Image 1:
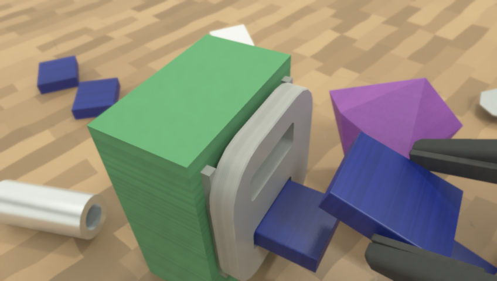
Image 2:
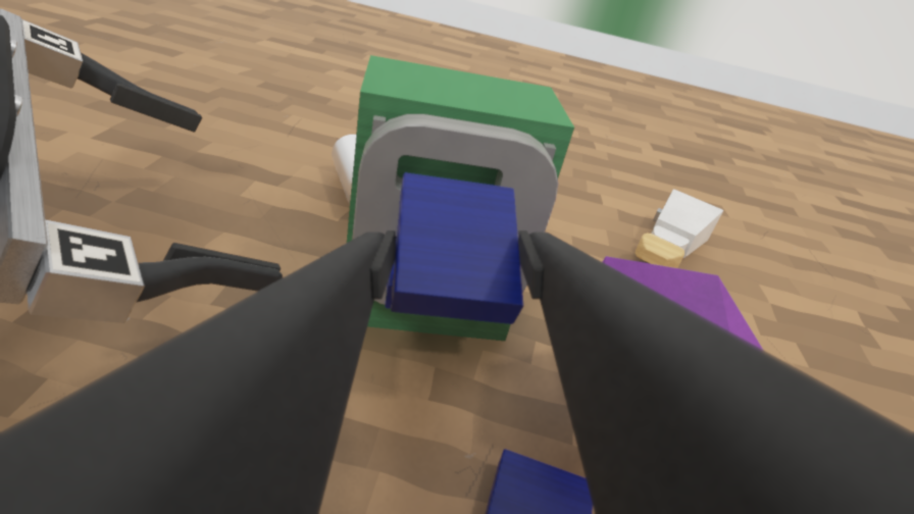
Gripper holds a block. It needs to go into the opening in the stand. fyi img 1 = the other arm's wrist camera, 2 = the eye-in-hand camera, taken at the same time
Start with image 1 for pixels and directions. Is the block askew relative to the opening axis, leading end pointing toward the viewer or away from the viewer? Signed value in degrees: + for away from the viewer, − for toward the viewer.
-15

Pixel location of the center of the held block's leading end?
(340, 167)

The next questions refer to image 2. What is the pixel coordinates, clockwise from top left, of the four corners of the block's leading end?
(403, 172), (514, 188), (505, 210), (399, 195)

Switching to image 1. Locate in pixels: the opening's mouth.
(273, 160)

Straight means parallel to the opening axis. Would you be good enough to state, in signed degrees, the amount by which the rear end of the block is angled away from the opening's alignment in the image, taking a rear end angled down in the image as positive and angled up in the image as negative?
+12°

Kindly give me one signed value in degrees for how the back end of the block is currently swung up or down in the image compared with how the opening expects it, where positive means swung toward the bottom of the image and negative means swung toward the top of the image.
+12°

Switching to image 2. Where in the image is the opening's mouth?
(448, 179)

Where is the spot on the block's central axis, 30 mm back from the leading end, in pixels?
(456, 307)

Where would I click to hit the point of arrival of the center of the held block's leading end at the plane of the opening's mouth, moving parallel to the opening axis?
(453, 155)

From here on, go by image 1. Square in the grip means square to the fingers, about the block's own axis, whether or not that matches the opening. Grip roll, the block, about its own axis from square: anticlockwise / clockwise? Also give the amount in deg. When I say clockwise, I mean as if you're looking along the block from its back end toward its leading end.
Clockwise, 11 deg

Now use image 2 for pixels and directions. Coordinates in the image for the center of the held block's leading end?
(456, 192)

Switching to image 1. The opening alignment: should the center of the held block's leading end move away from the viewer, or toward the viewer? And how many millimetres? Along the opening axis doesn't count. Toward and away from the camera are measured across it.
Away, 5.3 mm

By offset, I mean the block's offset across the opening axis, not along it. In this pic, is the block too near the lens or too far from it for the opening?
Too near

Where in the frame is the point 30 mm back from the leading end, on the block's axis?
(446, 231)

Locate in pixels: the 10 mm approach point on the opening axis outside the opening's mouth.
(305, 171)

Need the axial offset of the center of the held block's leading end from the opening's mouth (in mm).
19.5 mm

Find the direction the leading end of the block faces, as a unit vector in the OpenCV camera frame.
[-0.84, -0.52, 0.15]

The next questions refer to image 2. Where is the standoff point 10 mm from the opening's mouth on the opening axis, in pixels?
(450, 198)

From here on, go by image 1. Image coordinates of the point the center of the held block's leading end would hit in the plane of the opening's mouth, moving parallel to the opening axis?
(273, 143)
